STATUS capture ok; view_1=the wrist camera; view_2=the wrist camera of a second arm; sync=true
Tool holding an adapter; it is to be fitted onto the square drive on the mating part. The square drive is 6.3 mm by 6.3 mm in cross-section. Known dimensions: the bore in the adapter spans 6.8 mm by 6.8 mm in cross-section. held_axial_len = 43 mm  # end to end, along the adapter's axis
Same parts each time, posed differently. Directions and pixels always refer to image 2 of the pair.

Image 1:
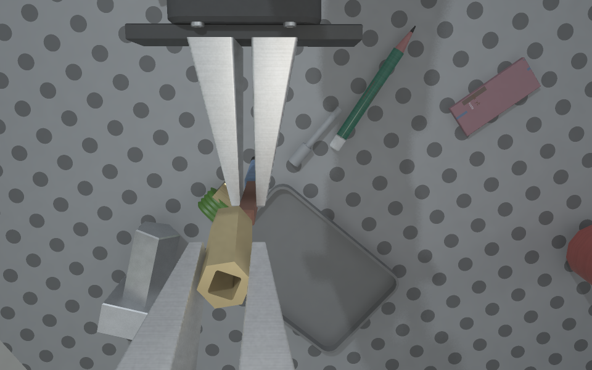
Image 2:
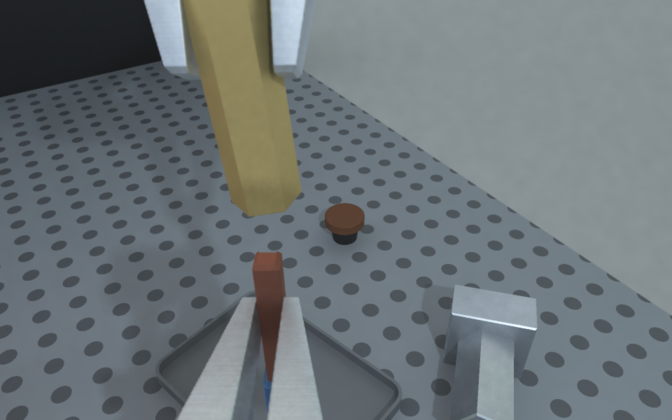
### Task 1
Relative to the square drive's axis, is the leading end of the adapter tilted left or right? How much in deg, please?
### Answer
Right, 4.6 degrees

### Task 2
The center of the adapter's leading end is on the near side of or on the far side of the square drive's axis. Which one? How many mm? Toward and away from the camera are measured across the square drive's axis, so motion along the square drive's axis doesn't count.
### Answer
Near side, 6.7 mm

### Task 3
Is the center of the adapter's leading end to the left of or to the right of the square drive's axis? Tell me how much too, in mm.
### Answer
Right, 1.5 mm

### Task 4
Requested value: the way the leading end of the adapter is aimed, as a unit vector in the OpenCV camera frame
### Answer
[0.09, 0.81, 0.58]

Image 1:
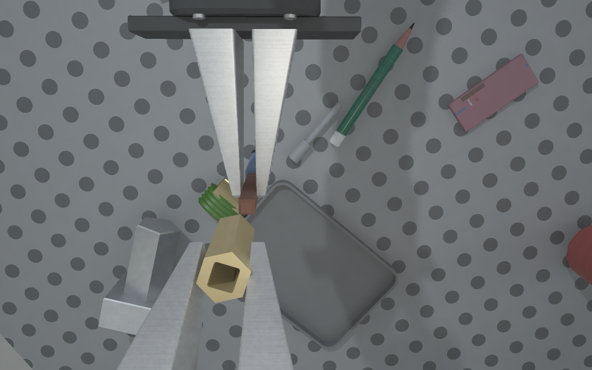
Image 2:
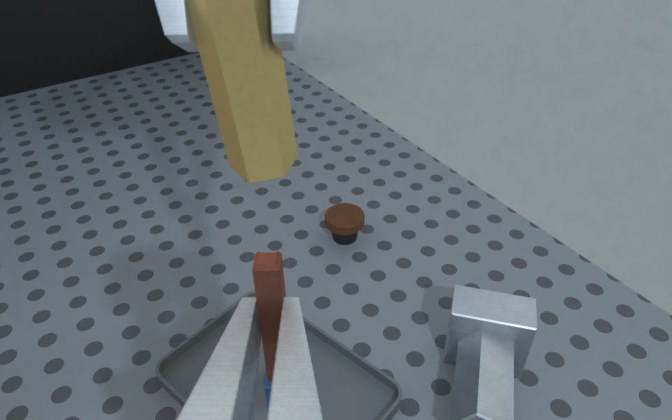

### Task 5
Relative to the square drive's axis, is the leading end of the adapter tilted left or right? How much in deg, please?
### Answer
Right, 4.7 degrees

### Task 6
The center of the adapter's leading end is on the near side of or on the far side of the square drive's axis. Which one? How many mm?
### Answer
Near side, 0.4 mm

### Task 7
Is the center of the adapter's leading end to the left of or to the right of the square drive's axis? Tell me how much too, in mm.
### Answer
Right, 1.7 mm

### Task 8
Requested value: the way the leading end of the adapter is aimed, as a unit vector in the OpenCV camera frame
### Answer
[0.07, 0.73, 0.68]
